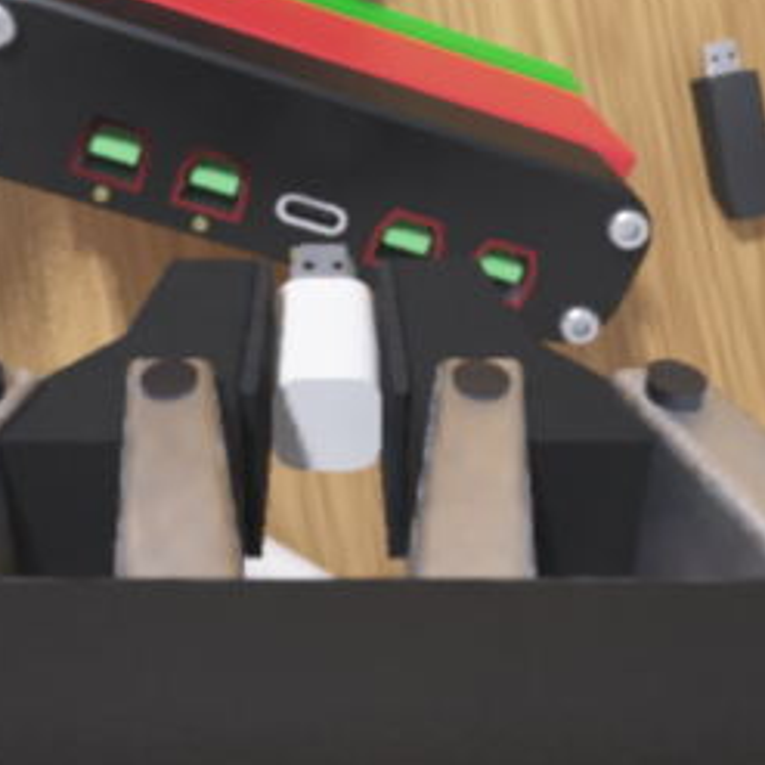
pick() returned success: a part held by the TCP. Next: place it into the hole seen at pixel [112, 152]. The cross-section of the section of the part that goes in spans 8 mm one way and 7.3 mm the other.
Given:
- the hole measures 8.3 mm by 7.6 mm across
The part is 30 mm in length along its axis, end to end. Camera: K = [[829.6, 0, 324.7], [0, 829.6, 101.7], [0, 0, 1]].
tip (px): (322, 270)
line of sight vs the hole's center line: 26°
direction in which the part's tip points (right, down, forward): [-0.02, -0.29, 0.96]
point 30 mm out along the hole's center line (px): (44, 258)
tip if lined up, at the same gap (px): (86, 194)
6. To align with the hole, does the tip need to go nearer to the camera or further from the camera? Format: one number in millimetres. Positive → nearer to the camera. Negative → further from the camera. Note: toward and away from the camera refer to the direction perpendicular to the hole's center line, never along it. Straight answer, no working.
1.5
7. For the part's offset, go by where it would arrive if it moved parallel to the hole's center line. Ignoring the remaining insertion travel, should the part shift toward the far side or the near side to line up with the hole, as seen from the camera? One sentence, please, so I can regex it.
It should shift toward the near side.
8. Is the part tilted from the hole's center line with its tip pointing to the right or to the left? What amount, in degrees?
0°
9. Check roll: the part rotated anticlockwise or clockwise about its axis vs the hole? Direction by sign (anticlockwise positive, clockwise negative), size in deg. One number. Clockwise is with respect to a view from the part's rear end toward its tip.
19
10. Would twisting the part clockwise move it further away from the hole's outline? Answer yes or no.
No
